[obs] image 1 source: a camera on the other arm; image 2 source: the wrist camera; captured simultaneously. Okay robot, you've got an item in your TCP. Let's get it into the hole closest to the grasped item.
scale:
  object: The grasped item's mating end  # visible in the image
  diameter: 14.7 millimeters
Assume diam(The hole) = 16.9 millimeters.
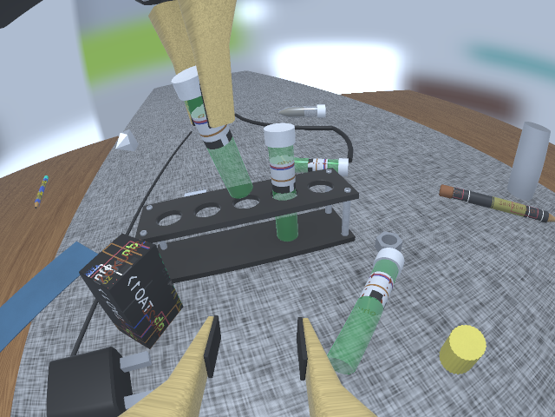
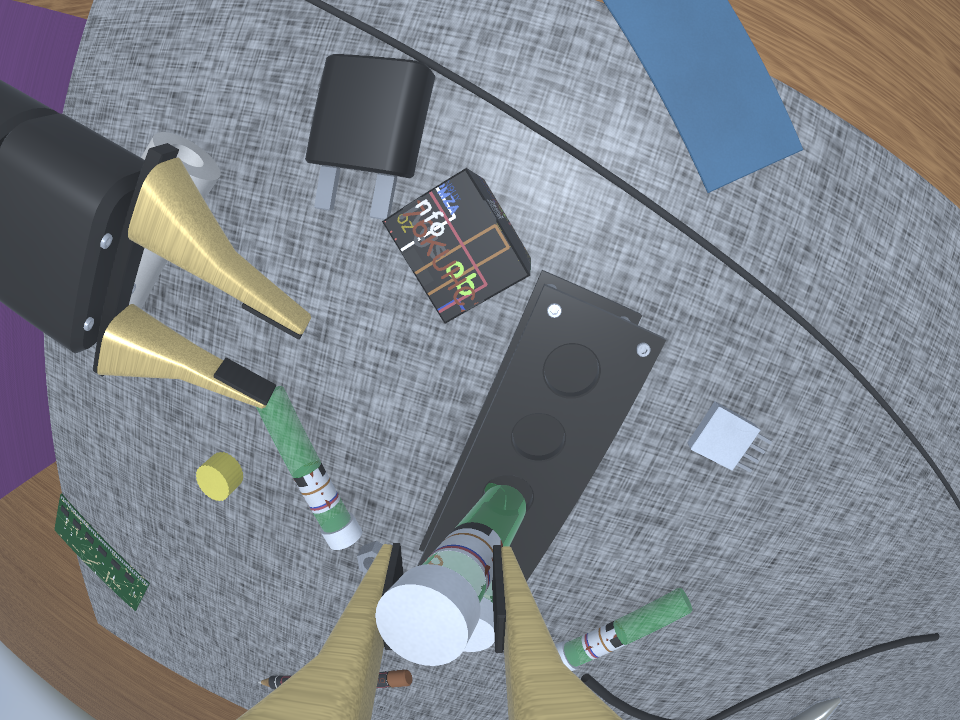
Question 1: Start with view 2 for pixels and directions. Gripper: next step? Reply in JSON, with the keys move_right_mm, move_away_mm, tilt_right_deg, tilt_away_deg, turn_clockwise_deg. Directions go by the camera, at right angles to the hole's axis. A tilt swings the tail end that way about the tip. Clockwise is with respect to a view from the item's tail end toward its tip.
{"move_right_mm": 1.0, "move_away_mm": 2.3, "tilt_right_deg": 9, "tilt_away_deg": 16, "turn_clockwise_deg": 0}
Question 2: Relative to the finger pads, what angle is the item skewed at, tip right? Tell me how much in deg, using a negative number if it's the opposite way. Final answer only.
15
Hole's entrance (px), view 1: (246, 200)
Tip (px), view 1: (241, 190)
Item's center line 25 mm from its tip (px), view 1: (227, 159)
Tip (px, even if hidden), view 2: (504, 505)
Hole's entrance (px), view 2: (508, 496)
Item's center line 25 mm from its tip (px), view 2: (486, 531)
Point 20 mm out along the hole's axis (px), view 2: (504, 532)
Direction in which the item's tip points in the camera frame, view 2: [0.24, -0.01, 0.97]
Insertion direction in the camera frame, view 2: [0.10, -0.30, 0.95]
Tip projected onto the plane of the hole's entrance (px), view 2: (505, 491)
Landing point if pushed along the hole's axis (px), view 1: (243, 202)
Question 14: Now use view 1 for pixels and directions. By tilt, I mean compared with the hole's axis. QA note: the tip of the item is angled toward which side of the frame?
Right
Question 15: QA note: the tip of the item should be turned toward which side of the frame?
Left
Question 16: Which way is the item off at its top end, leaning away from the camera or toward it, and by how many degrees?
Toward the camera, 15°
